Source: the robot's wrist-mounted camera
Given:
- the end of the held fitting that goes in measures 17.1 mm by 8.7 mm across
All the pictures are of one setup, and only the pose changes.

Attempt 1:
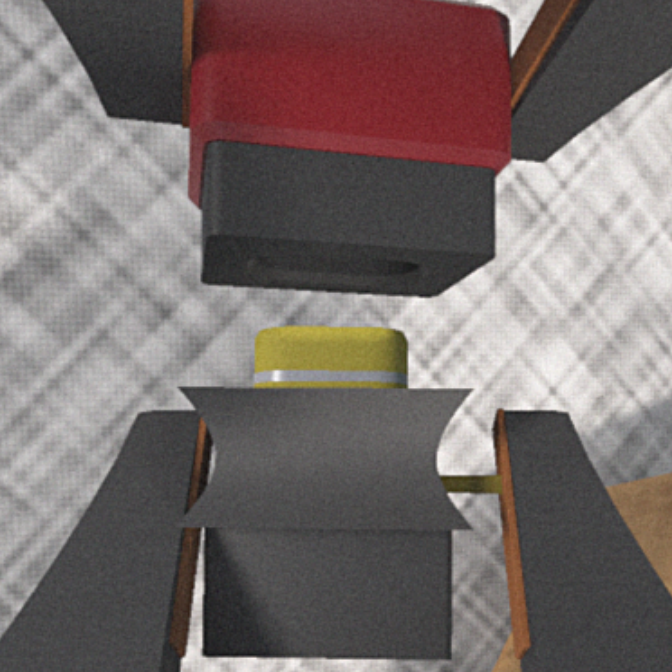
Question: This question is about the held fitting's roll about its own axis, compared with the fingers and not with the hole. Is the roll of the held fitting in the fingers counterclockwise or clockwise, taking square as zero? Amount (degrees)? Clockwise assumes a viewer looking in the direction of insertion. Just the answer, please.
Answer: 0°

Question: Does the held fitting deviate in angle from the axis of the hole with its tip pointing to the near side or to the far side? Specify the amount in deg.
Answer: 0°

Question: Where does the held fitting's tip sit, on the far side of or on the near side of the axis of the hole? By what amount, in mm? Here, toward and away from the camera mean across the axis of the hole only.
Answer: 6.0 mm to the far side

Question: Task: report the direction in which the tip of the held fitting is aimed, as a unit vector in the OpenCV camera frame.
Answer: [0.01, -1.00, 0.04]

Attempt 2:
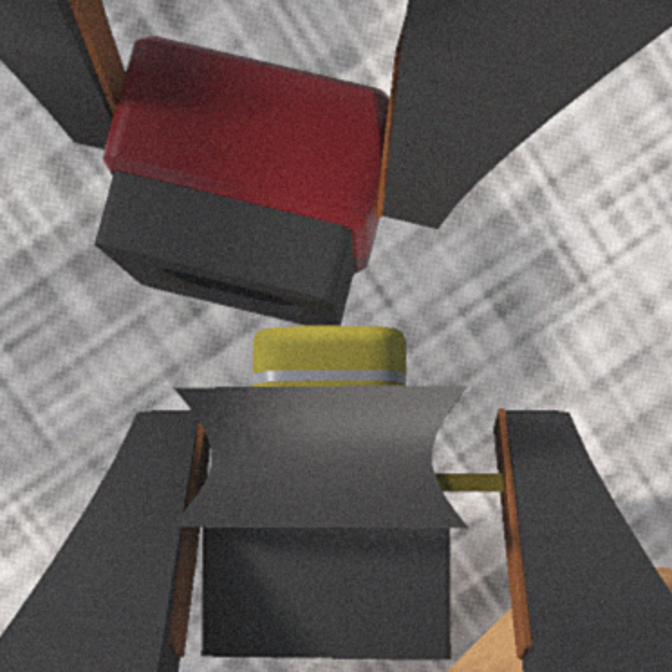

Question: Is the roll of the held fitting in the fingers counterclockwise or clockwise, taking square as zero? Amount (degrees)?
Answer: 2° counterclockwise

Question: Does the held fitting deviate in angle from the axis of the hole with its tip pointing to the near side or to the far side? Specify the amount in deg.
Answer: 3° to the far side

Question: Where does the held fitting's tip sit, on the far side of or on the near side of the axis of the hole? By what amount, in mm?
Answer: 9.8 mm to the near side

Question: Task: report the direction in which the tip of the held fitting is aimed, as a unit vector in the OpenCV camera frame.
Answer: [0.00, -1.00, 0.05]

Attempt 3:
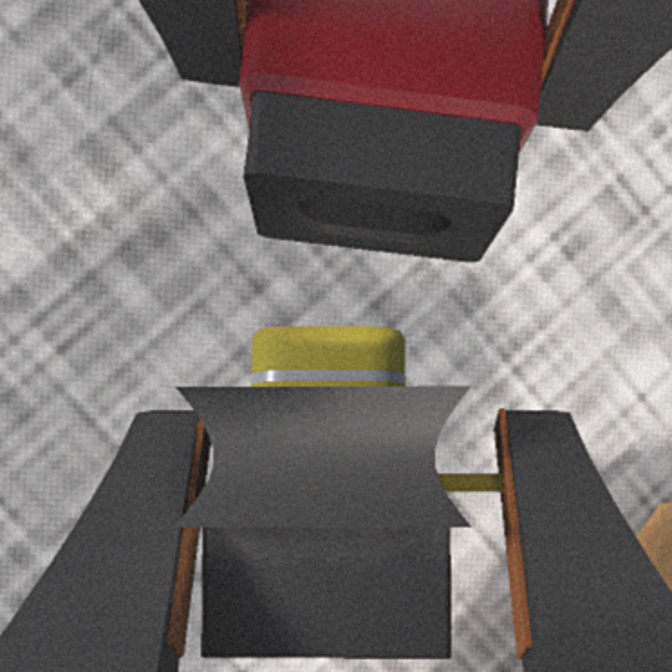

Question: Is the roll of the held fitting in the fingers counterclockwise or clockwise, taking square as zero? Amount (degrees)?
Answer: 0°

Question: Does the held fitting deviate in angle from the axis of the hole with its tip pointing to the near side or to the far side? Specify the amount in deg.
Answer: 1° to the near side

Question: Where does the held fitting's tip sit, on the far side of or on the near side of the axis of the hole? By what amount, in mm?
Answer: 0.9 mm to the far side

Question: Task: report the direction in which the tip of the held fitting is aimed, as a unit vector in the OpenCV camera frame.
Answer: [0.00, -1.00, 0.05]

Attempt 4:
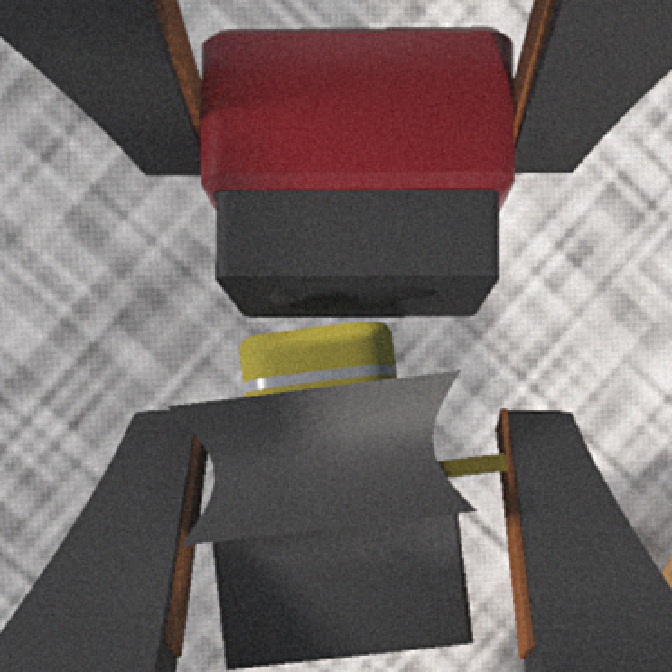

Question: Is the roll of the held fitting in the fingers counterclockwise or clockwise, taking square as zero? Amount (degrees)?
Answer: 1° counterclockwise

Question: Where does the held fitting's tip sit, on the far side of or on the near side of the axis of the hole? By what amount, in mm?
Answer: 3.0 mm to the far side

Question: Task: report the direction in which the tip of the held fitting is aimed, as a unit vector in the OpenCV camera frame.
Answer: [-0.12, -0.99, 0.04]

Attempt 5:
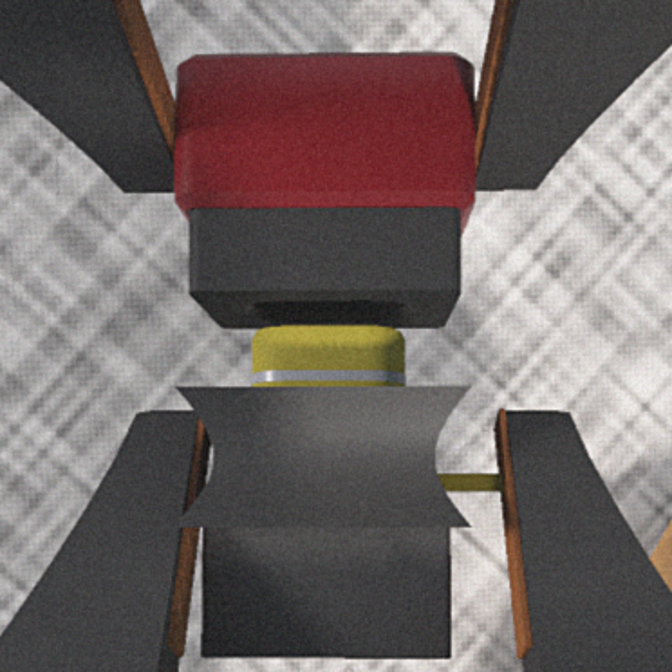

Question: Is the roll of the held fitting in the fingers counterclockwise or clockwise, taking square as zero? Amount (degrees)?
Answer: 0°

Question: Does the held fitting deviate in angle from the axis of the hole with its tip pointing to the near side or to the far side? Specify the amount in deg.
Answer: 0°

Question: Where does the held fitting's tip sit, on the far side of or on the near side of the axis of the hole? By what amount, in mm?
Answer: 0.0 mm

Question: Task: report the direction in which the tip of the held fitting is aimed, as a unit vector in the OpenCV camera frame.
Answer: [0.00, -1.00, 0.05]

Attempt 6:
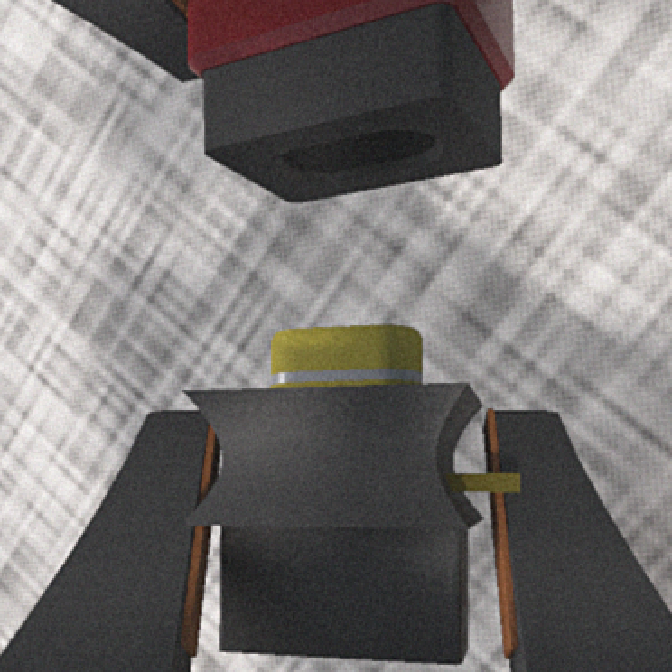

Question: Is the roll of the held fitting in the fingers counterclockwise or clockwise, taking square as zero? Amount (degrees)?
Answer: 12° counterclockwise

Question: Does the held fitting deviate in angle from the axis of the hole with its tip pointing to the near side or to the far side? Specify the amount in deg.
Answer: 2° to the far side

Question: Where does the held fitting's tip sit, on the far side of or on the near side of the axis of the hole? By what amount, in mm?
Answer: 2.9 mm to the far side

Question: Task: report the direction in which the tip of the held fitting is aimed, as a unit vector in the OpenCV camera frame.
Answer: [0.00, -1.00, 0.05]

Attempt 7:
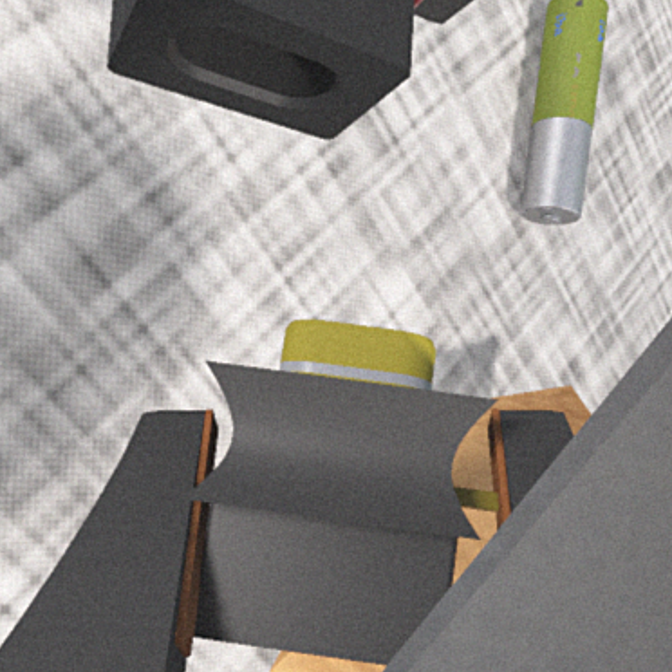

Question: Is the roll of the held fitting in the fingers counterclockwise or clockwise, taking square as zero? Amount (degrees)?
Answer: 0°

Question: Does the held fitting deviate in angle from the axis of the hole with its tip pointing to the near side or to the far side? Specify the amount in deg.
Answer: 1° to the far side

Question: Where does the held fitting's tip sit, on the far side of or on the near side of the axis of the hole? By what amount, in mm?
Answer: 5.8 mm to the far side

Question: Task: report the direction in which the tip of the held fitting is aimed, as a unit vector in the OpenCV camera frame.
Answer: [0.14, -0.99, 0.10]
